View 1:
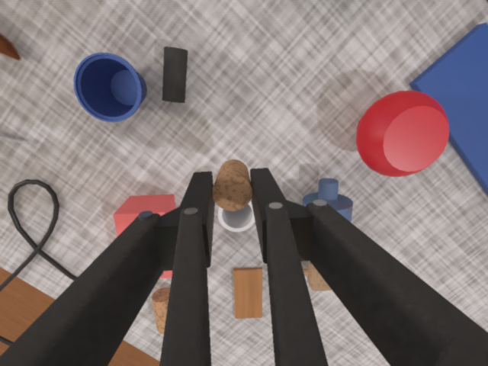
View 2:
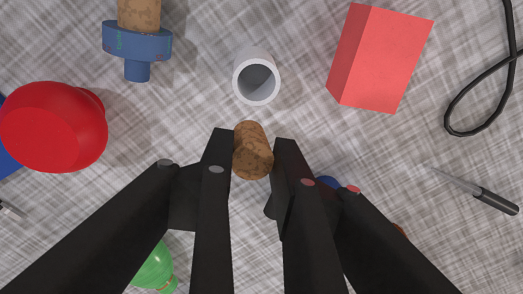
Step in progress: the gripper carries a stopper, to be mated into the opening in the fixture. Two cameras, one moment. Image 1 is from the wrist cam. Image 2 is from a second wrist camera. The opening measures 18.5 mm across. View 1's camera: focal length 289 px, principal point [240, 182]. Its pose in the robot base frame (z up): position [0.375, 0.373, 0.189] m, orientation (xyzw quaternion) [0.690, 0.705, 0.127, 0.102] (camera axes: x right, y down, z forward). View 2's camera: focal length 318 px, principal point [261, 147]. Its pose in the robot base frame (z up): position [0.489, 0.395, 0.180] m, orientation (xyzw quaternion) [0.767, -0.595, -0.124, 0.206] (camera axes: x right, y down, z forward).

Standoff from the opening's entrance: 3 mm
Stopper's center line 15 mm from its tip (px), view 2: [250, 148]
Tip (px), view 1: [233, 173]
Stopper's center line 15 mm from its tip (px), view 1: [233, 183]
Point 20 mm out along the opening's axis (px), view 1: [238, 230]
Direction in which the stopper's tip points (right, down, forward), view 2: [-0.10, -0.44, 0.89]
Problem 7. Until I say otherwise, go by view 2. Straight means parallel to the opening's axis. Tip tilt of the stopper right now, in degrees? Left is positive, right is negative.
+3°
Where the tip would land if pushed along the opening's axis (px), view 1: [233, 172]
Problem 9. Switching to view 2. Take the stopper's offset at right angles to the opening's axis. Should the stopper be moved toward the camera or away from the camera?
toward the camera
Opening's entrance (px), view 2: [256, 83]
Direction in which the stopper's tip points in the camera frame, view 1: [0.01, -0.35, 0.94]
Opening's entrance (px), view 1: [237, 214]
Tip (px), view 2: [248, 135]
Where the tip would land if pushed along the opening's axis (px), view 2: [248, 132]
